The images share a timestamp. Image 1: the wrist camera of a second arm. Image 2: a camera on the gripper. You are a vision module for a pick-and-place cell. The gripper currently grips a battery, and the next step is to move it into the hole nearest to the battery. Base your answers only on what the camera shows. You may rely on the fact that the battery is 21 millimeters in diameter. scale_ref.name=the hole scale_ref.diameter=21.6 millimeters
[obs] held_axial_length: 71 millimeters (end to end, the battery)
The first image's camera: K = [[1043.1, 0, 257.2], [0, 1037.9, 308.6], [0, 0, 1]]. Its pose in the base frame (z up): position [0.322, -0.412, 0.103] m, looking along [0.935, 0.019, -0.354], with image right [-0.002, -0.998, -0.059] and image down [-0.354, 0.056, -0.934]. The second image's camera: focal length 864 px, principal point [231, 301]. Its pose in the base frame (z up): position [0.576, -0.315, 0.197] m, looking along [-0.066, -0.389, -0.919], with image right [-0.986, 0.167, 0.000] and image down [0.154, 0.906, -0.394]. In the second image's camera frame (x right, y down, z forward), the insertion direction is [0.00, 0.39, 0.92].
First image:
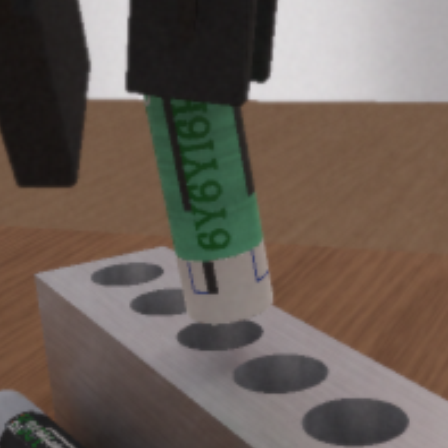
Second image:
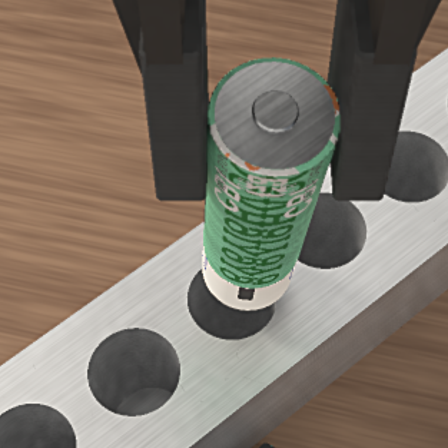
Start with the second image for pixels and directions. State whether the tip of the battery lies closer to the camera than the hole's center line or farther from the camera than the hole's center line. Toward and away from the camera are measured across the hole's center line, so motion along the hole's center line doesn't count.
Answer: Farther
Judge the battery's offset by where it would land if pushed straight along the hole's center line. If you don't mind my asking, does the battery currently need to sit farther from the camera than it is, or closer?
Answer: closer
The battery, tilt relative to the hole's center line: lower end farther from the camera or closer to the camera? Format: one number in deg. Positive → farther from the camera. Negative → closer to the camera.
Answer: 5
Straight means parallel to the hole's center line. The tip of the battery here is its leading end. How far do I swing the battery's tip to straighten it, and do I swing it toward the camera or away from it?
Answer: 5°, toward the camera
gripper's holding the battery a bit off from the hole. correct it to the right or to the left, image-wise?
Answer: to the left
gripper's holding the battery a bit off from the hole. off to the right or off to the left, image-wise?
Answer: to the right
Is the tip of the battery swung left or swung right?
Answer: It's swung left.
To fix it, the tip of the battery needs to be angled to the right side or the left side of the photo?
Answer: It needs to be angled to the right side.
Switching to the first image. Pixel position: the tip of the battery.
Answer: [230, 307]
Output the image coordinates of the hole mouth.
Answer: [219, 333]
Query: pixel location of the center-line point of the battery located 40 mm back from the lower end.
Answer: [200, 146]
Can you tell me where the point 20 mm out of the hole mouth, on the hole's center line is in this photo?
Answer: [213, 257]
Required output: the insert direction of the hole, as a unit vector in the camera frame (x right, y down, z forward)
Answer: [0.06, 0.93, 0.35]
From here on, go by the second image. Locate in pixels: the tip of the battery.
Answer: [247, 267]
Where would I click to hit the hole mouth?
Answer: [232, 298]
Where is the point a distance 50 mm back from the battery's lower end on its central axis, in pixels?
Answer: [264, 171]
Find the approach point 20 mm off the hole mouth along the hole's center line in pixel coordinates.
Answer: [232, 261]
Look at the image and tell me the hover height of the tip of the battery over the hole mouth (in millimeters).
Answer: 8.5 mm
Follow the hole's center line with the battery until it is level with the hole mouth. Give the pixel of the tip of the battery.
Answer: [246, 283]
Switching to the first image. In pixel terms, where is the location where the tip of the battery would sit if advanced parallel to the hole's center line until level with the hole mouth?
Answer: [232, 339]
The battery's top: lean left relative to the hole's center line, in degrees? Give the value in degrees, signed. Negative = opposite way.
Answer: 6
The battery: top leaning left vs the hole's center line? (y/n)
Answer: Yes
